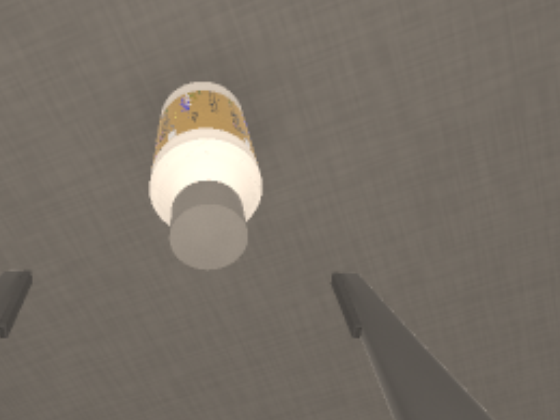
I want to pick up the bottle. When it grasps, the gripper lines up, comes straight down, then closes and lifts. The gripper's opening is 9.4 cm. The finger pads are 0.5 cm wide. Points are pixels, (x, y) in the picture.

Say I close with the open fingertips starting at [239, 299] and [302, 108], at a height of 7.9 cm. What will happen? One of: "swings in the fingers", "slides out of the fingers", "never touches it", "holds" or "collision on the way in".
never touches it
